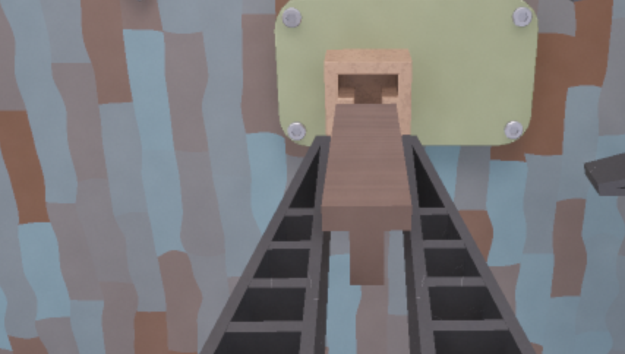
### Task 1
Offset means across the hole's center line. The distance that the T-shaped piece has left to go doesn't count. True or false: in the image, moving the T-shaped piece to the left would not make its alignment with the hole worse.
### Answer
False

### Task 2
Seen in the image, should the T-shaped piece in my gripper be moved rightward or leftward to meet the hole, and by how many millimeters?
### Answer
Rightward, 1 mm
